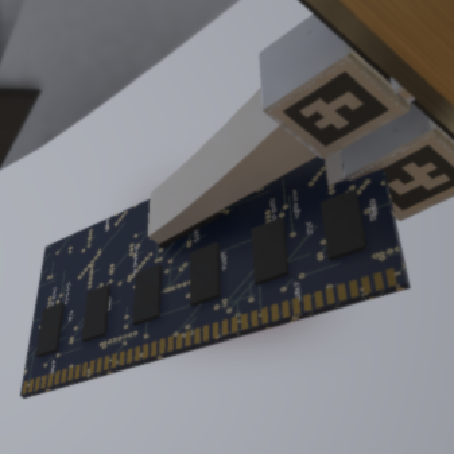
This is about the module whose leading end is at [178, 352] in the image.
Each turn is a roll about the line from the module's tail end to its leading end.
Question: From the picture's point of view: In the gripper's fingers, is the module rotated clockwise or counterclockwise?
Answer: clockwise

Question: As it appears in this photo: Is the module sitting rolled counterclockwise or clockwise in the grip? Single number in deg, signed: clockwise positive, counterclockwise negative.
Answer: 9

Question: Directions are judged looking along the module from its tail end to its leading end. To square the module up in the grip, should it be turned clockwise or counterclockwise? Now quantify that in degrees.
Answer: 9° clockwise

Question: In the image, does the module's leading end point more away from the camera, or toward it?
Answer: toward

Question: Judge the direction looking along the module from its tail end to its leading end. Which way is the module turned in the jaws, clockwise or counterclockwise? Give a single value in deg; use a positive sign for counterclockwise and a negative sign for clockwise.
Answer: 9
